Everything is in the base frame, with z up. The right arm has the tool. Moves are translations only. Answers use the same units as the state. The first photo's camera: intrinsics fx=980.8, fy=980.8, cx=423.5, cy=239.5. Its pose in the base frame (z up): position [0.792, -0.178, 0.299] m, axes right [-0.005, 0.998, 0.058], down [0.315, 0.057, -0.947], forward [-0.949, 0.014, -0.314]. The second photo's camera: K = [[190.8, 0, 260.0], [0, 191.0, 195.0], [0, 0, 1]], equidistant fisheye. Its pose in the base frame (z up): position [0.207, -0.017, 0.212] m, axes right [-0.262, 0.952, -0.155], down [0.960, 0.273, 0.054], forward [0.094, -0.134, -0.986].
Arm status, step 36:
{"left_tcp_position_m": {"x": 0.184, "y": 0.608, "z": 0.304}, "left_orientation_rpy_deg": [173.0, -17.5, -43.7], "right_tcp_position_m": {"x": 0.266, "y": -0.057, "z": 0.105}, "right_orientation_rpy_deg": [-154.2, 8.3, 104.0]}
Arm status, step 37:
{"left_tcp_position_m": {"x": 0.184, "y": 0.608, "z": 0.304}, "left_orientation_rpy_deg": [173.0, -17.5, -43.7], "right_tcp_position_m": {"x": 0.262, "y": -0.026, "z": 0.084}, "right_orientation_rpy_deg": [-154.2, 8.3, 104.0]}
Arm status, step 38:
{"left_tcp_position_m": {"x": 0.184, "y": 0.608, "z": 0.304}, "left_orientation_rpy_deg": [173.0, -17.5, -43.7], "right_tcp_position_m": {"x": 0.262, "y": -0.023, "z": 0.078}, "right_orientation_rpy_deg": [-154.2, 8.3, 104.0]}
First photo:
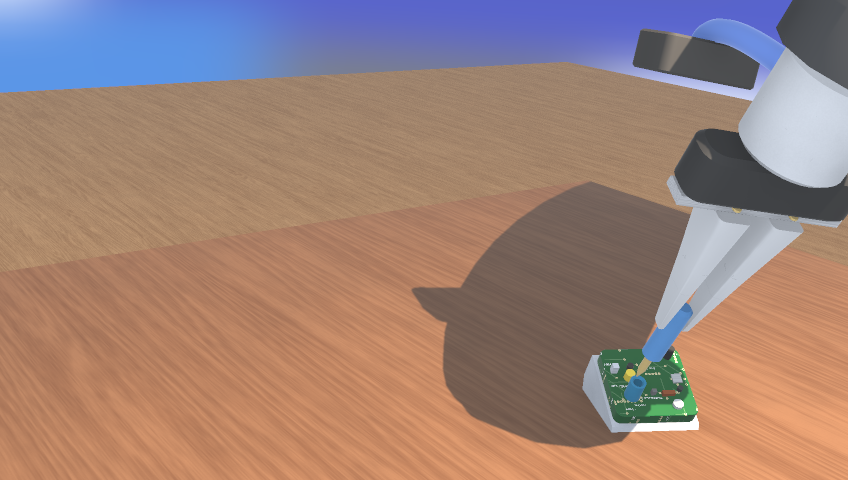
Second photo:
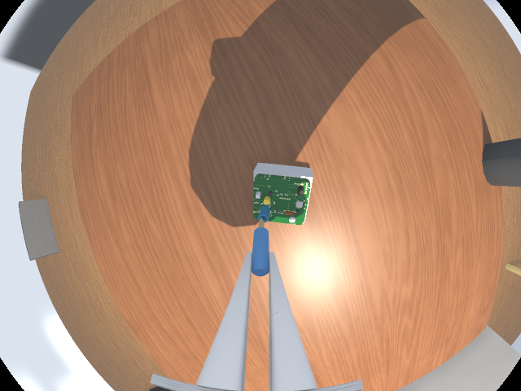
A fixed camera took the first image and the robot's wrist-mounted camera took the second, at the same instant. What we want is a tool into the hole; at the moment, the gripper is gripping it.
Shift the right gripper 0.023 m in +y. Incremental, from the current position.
{"x": 0.000, "y": 0.023, "z": 0.000}
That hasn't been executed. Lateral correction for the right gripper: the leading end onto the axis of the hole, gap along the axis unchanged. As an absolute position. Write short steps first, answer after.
Now at {"x": 0.262, "y": -0.023, "z": 0.078}
Move by {"x": 0.002, "y": 0.002, "z": -0.001}
x: 0.262 + 0.002 = 0.264
y: -0.023 + 0.002 = -0.021
z: 0.078 - 0.001 = 0.077
So: {"x": 0.264, "y": -0.021, "z": 0.077}
